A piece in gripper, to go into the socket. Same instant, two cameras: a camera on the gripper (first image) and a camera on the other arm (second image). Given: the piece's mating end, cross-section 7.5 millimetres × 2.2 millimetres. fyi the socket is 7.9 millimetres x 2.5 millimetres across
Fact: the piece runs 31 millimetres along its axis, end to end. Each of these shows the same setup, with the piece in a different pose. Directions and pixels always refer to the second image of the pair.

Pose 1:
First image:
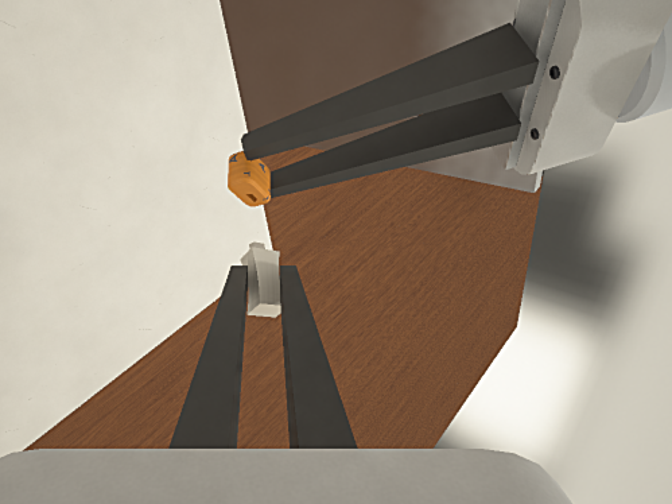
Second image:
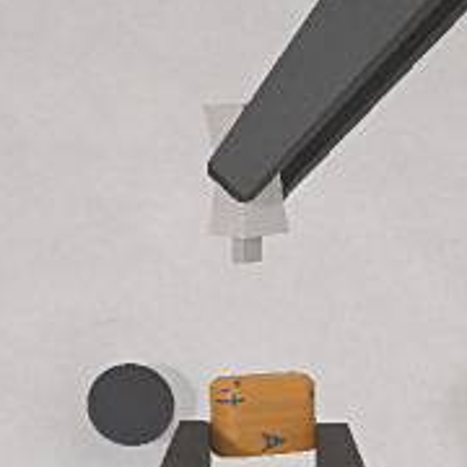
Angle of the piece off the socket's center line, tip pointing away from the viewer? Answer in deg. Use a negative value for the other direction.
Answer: +8.5
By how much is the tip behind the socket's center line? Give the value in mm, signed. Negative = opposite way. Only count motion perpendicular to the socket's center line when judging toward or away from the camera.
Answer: -3.0
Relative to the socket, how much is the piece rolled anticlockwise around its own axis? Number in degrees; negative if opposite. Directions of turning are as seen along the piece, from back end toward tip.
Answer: +31.1
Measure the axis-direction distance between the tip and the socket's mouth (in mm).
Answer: 24.2 mm

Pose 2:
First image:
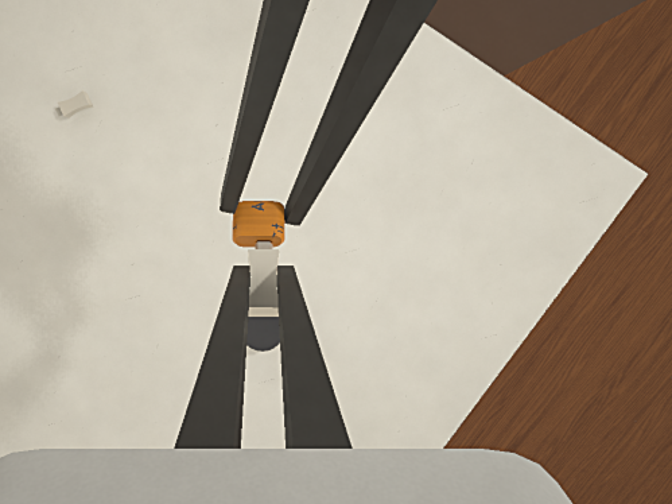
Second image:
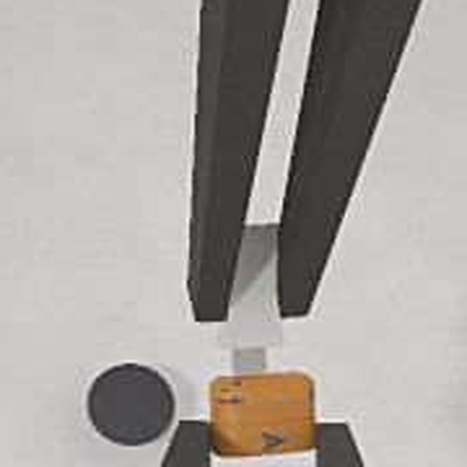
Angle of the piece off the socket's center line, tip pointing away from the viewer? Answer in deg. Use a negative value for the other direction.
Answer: 0.0
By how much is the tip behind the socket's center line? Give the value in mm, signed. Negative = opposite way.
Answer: 0.0
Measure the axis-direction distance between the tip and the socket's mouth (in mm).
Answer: 0.8 mm

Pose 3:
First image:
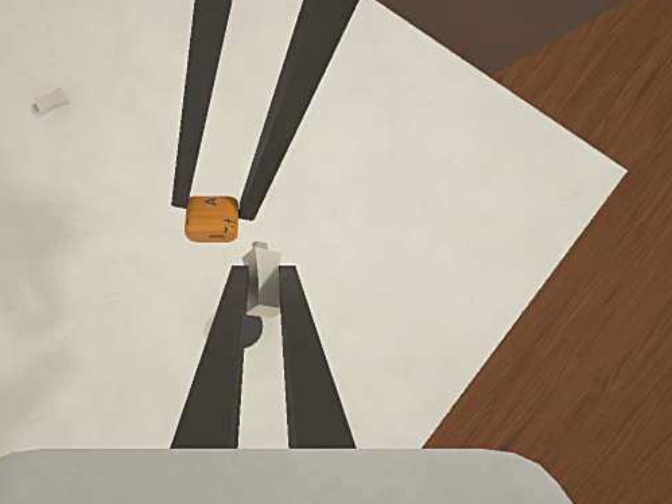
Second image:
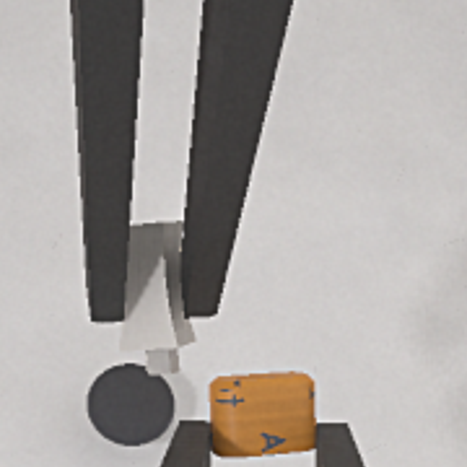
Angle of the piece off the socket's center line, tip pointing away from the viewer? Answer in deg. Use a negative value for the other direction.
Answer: +1.9
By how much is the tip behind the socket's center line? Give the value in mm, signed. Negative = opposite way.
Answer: -0.9
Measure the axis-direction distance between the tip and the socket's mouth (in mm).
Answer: 1.7 mm
